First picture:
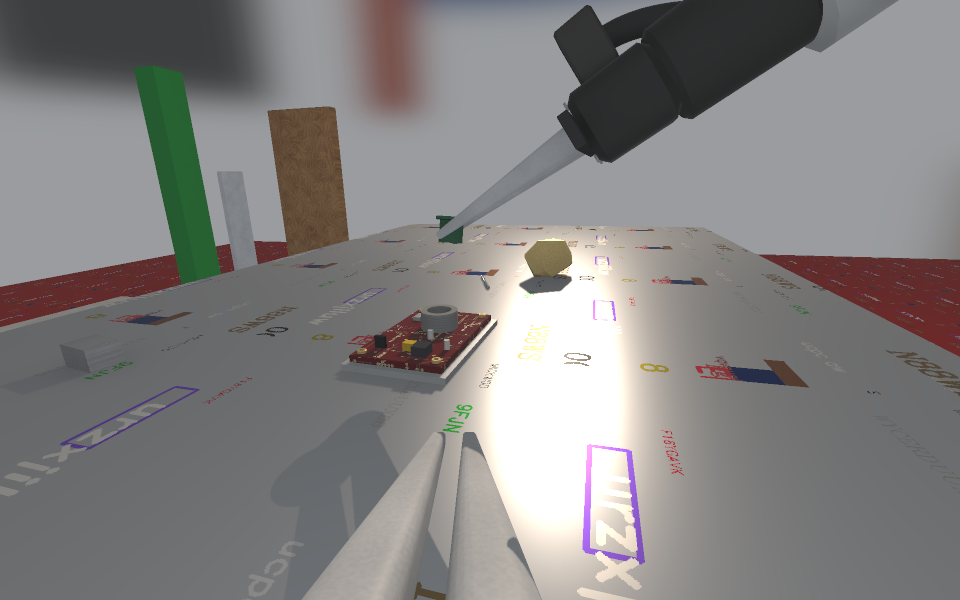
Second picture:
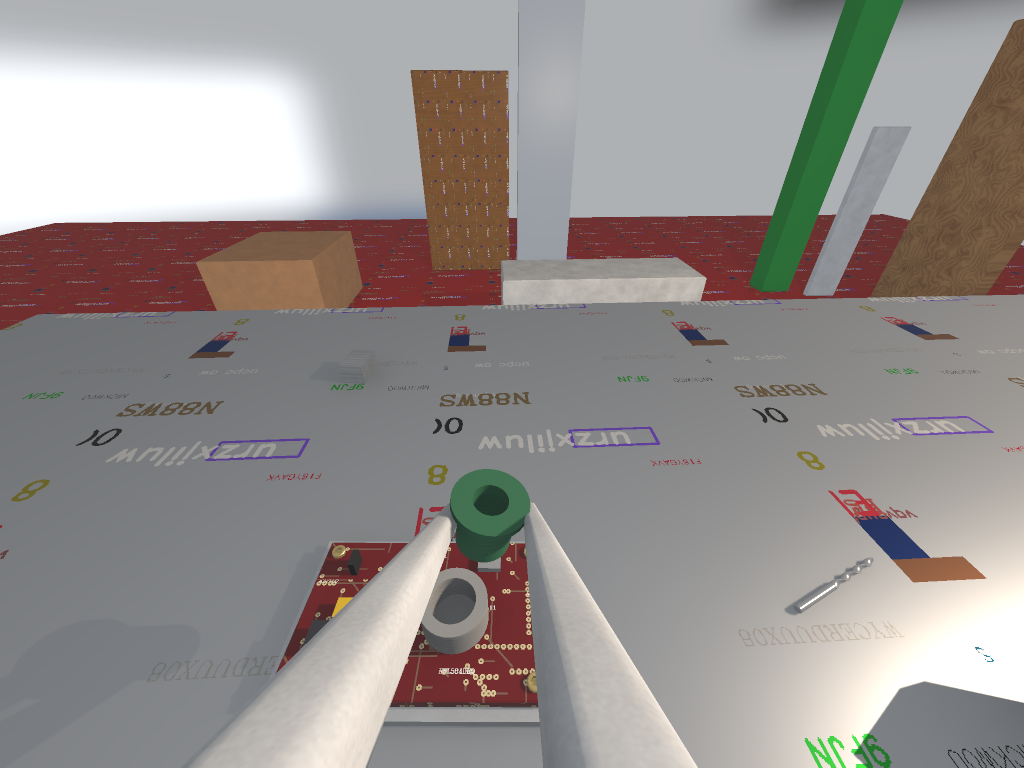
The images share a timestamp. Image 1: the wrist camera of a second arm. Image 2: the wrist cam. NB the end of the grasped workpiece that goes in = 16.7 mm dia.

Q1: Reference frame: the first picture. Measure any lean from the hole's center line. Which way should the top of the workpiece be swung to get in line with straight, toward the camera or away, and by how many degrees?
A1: Toward the camera, 8.2°
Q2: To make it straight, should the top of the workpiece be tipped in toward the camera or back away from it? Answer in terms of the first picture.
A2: It should be tipped 8.2 degrees in toward the camera.
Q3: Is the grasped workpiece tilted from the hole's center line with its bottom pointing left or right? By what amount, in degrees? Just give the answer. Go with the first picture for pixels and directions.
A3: left, 6.0 degrees
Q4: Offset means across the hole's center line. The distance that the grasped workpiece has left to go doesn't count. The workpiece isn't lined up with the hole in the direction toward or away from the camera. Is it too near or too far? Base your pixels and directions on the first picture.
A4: Too far
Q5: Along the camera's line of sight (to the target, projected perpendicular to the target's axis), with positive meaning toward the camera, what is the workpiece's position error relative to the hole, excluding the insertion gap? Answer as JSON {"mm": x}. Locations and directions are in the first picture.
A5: {"mm": -10.4}
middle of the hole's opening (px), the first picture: [439, 309]
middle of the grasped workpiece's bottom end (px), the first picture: [450, 242]
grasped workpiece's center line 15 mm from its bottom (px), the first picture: [451, 221]
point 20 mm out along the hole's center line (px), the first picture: [438, 282]
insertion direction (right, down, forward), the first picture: [0.02, 0.96, 0.29]
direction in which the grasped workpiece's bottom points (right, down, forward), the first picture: [-0.08, 0.99, 0.14]
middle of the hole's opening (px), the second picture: [453, 600]
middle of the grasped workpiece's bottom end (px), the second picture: [482, 536]
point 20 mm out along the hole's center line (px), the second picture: [448, 569]
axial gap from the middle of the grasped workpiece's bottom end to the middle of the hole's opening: 45.5 mm
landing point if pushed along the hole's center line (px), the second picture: [487, 613]
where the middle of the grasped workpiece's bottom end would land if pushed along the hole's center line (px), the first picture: [452, 304]
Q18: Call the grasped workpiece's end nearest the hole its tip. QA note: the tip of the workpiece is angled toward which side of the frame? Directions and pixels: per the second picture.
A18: Left
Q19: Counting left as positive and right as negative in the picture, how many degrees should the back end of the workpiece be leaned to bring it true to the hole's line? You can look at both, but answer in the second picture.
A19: 9.2°
